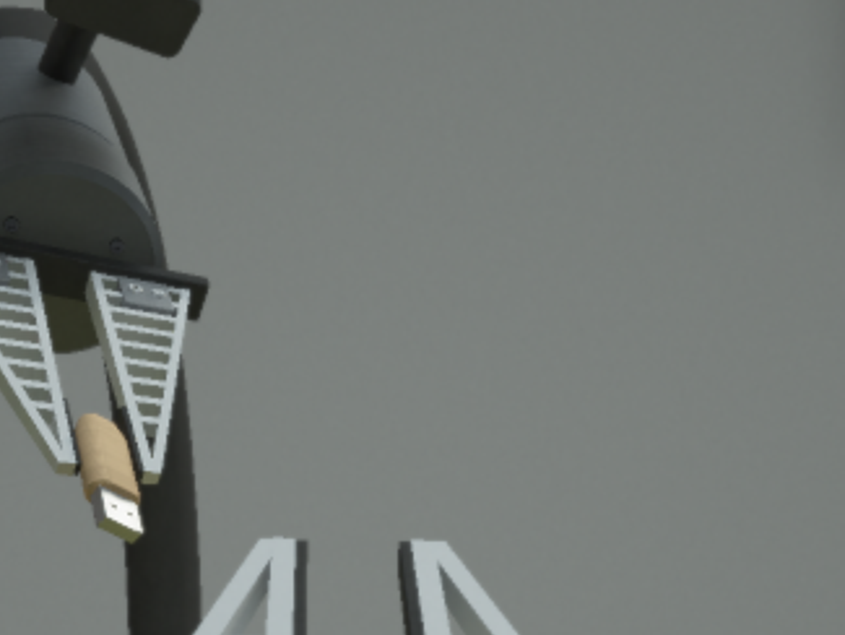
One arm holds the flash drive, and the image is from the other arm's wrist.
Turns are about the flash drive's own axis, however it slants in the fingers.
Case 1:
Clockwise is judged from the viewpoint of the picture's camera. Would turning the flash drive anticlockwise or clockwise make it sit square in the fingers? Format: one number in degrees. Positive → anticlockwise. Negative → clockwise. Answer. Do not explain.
25
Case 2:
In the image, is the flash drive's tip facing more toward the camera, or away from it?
toward
